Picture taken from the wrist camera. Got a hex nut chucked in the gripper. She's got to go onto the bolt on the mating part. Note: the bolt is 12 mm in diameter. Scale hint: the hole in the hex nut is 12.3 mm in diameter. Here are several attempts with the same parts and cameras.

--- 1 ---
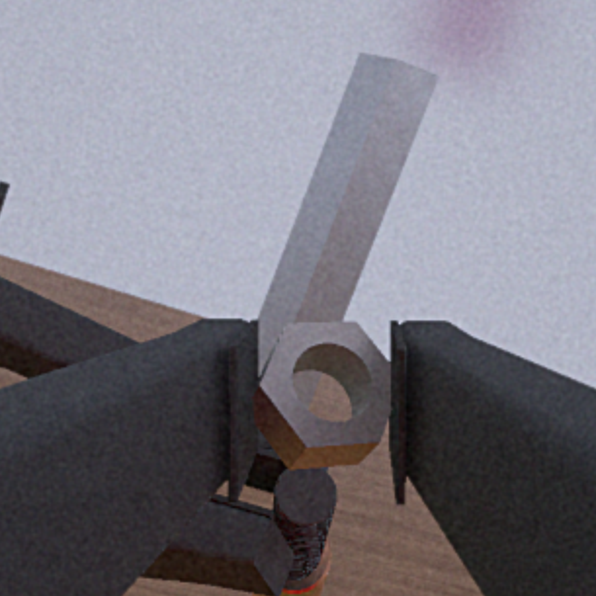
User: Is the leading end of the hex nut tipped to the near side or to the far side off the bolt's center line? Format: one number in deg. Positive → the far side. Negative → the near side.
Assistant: -2
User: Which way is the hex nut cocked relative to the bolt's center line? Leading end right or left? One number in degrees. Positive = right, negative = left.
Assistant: -12
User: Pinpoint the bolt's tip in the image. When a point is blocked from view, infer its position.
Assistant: (306, 493)

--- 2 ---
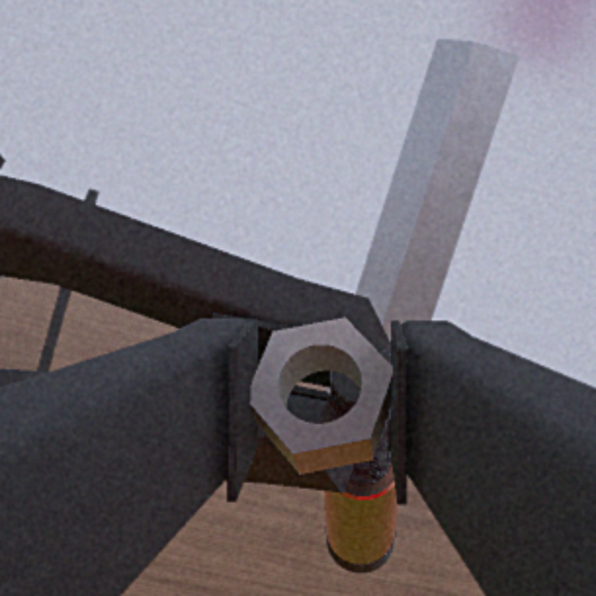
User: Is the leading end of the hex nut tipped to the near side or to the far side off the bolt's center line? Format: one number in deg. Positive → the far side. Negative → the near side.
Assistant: 2
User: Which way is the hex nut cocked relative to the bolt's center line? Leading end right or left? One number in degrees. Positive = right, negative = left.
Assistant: 3
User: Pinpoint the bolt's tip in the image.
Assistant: (364, 373)

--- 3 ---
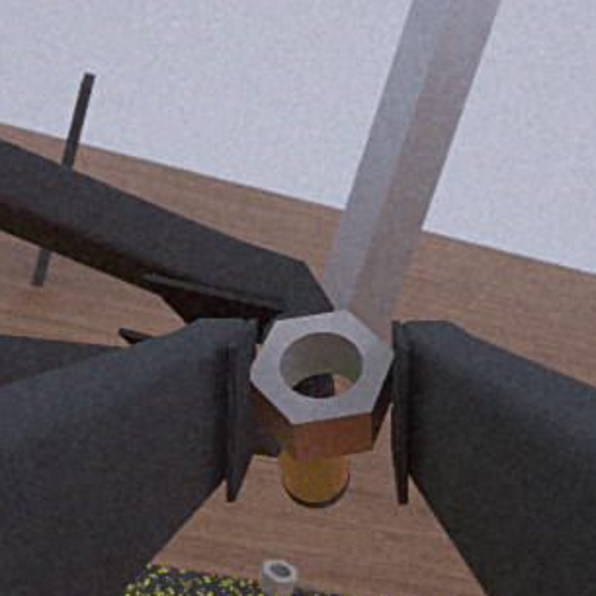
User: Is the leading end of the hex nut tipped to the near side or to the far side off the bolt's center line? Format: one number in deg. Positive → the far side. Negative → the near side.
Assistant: -20
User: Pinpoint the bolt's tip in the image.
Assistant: (295, 343)
